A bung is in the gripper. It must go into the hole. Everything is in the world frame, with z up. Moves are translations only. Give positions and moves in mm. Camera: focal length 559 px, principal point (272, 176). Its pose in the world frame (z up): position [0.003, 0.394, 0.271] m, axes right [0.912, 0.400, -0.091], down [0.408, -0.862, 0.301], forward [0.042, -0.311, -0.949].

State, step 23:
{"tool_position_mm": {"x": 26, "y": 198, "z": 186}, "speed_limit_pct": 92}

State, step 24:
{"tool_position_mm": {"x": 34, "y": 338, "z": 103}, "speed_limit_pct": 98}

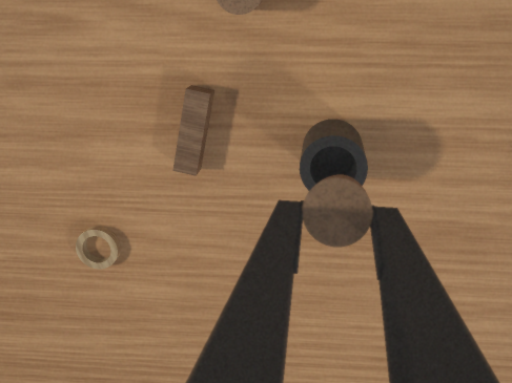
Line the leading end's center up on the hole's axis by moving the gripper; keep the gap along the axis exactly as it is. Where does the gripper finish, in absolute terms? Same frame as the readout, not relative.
{"x": 34, "y": 334, "z": 103}
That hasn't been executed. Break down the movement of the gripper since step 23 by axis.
{"x": 8, "y": 140, "z": -83}
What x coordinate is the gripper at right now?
34
